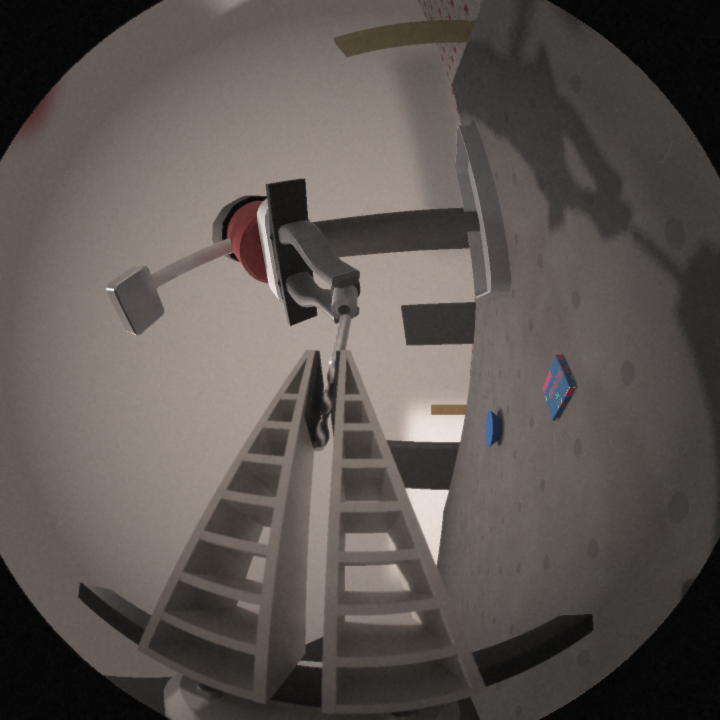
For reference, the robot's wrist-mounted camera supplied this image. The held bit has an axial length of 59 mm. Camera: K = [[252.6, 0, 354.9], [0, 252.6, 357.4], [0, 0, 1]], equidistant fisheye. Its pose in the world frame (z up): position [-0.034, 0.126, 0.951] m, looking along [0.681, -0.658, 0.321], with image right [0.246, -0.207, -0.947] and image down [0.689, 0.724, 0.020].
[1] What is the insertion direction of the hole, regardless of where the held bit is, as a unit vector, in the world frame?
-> [0.00, -0.98, 0.21]
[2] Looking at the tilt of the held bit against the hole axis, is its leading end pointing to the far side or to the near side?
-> near side
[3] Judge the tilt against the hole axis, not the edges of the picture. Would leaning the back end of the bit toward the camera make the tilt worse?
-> No
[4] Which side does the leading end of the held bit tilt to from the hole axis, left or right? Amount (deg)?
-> right, 6°
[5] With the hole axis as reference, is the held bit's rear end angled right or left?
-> left
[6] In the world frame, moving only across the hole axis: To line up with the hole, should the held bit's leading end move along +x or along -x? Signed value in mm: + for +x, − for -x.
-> -2.6
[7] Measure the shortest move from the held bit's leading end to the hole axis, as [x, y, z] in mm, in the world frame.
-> [-2.6, 0.0, 0.2]
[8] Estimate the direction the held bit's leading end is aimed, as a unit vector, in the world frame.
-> [-0.04, -1.00, 0.09]
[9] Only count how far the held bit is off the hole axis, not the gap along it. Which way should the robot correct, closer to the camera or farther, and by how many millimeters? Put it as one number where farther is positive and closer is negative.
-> -2.4 mm
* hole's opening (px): x=344, y=310
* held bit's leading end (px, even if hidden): x=346, y=318
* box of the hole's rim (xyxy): [338, 305, 350, 315]
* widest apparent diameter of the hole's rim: 12 px
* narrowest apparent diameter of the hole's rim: 10 px
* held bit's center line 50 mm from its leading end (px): x=324, y=423
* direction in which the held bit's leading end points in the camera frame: [0.11, -0.74, 0.66]
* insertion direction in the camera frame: [0.00, -0.70, 0.71]
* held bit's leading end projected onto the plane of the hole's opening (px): x=346, y=314
